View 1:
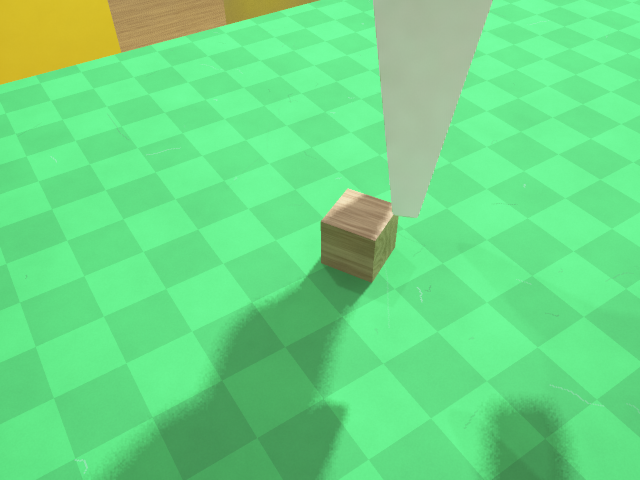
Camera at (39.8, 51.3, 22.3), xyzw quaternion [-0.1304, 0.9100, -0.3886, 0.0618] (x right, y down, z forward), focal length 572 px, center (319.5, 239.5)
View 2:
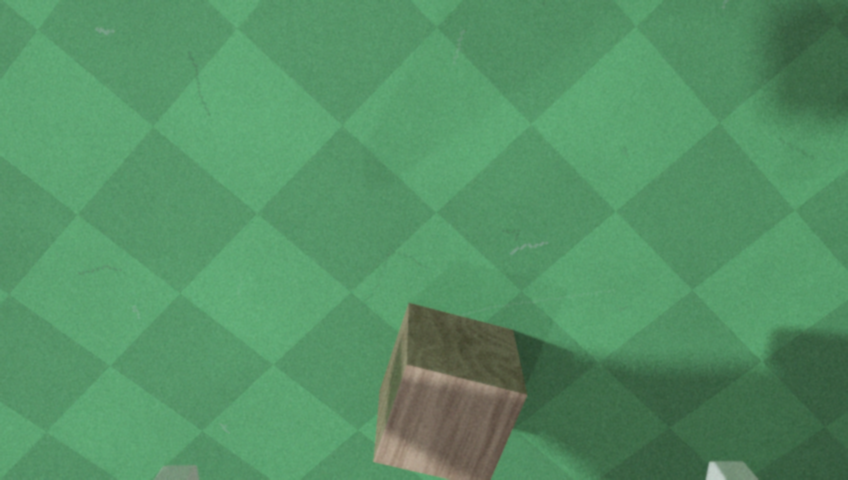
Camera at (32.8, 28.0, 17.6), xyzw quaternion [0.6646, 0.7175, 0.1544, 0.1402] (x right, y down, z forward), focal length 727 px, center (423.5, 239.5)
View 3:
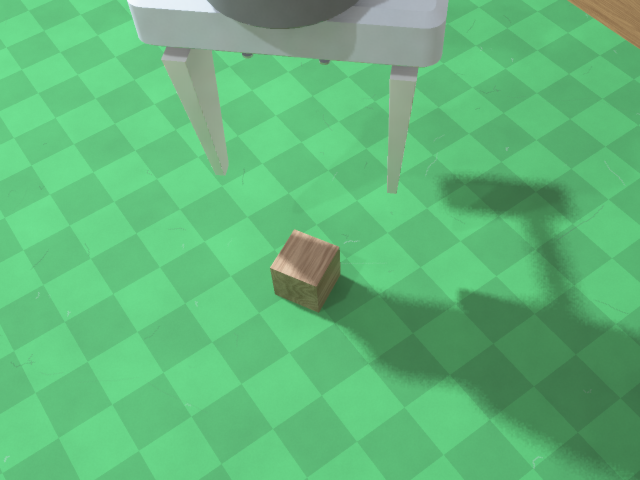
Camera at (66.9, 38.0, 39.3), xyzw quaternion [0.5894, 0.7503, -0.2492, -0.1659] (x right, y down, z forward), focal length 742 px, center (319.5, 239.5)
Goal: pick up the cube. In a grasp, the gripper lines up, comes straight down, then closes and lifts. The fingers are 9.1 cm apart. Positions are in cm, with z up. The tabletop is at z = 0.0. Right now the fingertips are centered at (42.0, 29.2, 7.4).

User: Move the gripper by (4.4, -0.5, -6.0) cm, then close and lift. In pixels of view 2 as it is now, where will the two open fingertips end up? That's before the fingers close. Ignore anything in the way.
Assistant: (250, 448) and (576, 445)

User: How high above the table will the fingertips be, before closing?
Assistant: 1.4 cm

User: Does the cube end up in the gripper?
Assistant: No
